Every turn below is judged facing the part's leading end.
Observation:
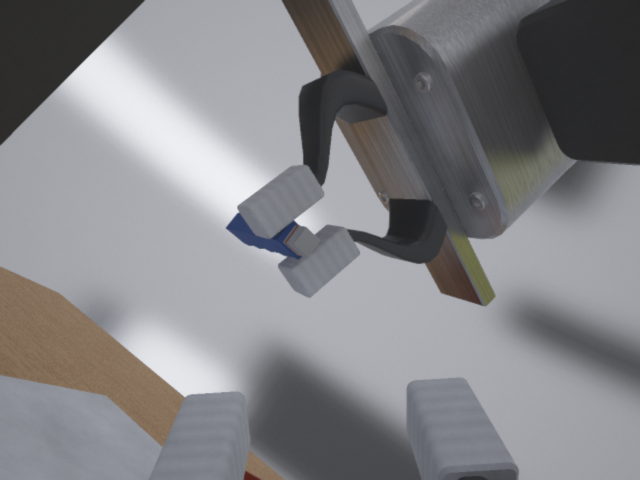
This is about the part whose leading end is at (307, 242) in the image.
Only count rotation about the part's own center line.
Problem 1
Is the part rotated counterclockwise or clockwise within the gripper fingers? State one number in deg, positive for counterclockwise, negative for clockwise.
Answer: +14.9
